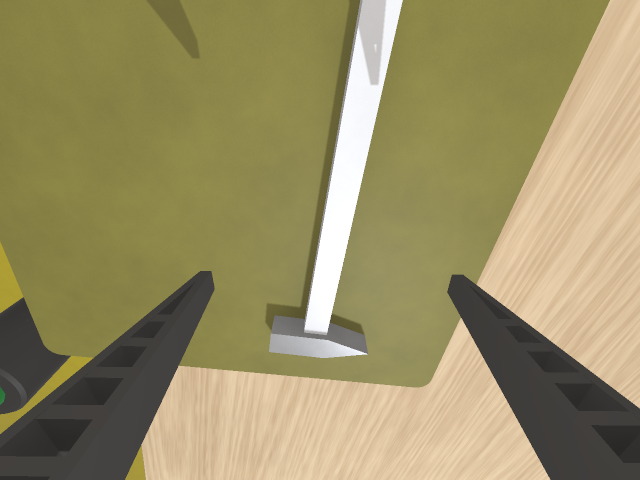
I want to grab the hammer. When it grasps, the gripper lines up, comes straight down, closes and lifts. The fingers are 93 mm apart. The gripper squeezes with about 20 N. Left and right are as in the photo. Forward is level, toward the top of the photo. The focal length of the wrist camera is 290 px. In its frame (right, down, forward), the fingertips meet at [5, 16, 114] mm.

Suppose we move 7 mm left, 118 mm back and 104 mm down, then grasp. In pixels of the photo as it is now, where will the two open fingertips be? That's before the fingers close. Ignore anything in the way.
[265, 321] and [368, 322]

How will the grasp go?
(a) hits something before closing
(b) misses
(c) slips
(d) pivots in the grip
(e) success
e
